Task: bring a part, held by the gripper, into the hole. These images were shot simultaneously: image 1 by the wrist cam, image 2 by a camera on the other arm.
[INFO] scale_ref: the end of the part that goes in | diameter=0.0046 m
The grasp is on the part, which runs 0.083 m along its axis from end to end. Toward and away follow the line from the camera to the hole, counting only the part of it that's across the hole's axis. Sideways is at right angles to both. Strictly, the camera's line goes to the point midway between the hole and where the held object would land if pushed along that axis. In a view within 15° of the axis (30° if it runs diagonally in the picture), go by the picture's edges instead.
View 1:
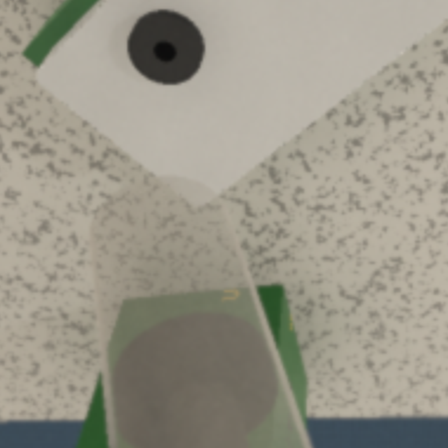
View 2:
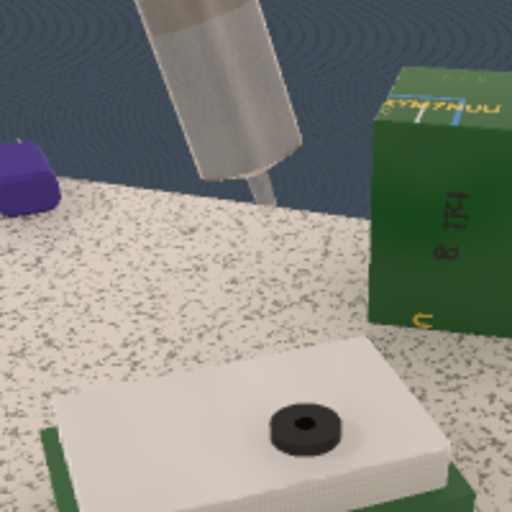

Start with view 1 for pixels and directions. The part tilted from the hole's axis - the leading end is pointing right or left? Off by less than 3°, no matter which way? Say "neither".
left
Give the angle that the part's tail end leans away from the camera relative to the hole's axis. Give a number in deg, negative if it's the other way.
-8
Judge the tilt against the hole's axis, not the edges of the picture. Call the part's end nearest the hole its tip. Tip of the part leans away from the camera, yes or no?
Yes
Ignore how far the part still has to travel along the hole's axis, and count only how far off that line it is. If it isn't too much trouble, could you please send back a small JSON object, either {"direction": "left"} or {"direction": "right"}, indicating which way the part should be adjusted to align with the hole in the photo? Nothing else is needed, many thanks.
{"direction": "left"}
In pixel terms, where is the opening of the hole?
[164, 51]
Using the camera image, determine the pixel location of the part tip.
[151, 190]
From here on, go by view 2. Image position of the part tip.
[269, 212]
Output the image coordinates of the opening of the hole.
[305, 423]
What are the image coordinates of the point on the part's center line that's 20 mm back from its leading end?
[237, 117]
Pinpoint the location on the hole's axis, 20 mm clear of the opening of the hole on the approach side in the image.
[304, 351]
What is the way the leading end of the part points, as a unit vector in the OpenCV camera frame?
[0.31, 0.82, 0.49]
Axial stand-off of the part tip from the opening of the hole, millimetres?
52.2 mm
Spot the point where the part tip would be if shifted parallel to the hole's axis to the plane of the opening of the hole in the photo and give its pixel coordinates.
[277, 416]
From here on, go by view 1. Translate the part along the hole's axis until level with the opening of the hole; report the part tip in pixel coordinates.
[197, 52]
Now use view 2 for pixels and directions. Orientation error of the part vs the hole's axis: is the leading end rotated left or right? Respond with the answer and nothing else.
right
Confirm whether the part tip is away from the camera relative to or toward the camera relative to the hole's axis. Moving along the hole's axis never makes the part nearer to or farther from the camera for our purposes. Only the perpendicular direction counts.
away
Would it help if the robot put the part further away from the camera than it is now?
No
